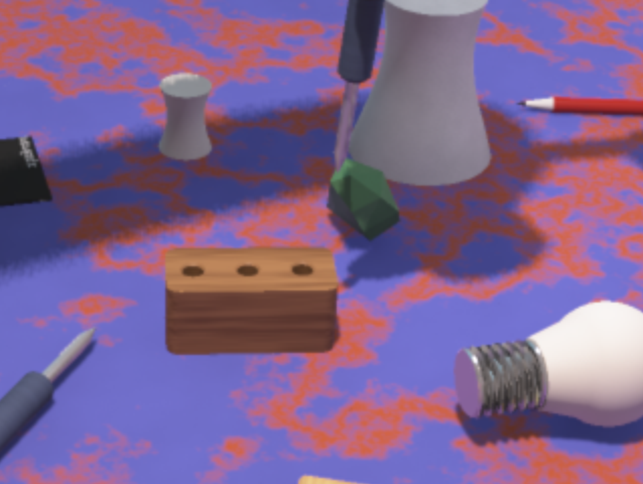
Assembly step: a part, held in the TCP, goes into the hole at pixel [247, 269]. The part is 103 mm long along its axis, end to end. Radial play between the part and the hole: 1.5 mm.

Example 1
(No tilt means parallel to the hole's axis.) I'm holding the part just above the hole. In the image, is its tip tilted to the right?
No
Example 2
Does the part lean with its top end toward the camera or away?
away
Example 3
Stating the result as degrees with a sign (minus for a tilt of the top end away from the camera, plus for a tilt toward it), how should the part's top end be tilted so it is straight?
+2.3°
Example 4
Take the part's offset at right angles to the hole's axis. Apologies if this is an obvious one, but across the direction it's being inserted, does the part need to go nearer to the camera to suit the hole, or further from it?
nearer
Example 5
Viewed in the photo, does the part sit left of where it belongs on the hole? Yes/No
No
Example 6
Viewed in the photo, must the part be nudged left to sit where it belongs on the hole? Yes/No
Yes
